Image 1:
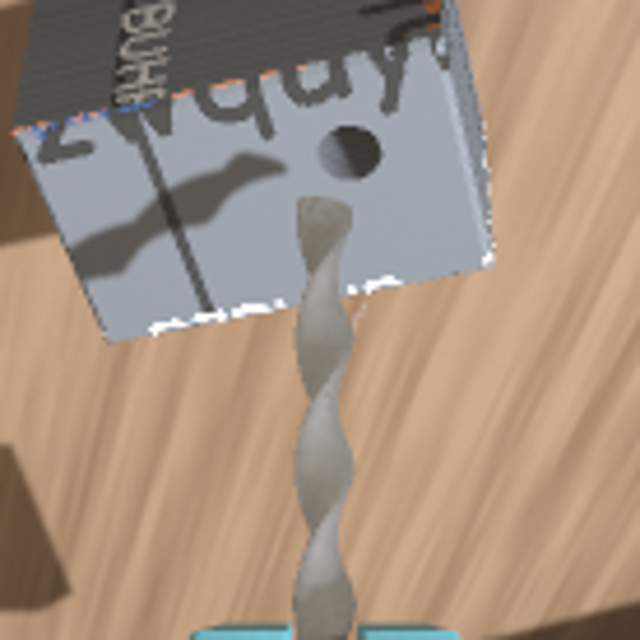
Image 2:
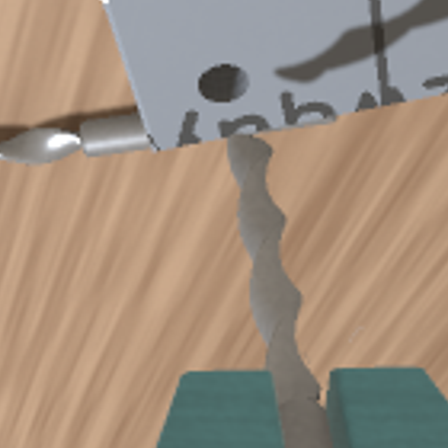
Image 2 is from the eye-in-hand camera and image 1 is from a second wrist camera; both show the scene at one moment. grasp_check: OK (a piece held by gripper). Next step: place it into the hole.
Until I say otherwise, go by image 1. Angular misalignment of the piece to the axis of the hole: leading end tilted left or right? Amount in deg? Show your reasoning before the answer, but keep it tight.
Leading end at [324, 205]
30 mm back along its center line: [324, 572]
If it were straight, that would be at [320, 508]
The difference has a component of 3.7 px right
At about 15.46 px/mm, that's 3.7 / 15.46 = 0.2 mm
Its back end leans asin(0.2 / 30) = 0° that way
Answer: 0°
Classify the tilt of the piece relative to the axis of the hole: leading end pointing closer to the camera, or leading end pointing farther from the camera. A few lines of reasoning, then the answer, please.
If it were straight, the piece would be seen about 38° from end-on
It's seen about 51° from end-on
Its back end leans 51 - 38 = 13° farther from the camera, so its leading end points closer to the camera
Answer: closer
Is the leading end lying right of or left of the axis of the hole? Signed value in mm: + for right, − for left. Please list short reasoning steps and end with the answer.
Leading end at [324, 205], hole at [349, 153]
Gap along the axis ≈ 7.1 mm
Pushed straight in, it lands at [325, 145]
Its miss has a component of 24.2 px left
Scale that way ≈ 13.36 px/mm
Offset = 24.2 / 13.36 = 1.8 mm
Answer: -1.8
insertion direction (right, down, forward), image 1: [0.01, -0.80, 0.60]
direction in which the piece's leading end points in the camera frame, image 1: [0.00, -0.92, 0.40]
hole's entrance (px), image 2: [223, 83]
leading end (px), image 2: [248, 143]
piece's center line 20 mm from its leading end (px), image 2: [272, 280]
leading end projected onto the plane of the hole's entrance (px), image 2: [242, 89]
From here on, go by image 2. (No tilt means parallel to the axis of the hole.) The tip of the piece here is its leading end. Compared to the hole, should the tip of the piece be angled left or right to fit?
Right.
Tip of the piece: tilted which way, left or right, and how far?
2° to the left
